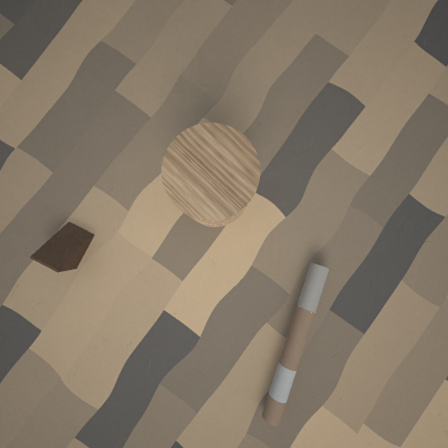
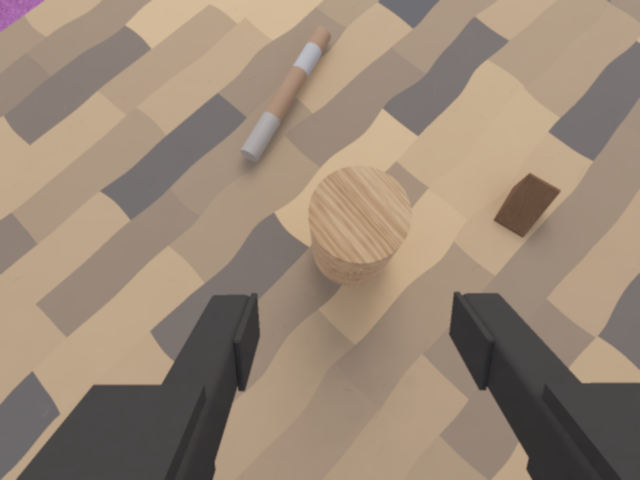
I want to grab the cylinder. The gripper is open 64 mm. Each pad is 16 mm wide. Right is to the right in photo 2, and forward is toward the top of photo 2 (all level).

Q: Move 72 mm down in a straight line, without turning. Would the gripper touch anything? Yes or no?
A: No
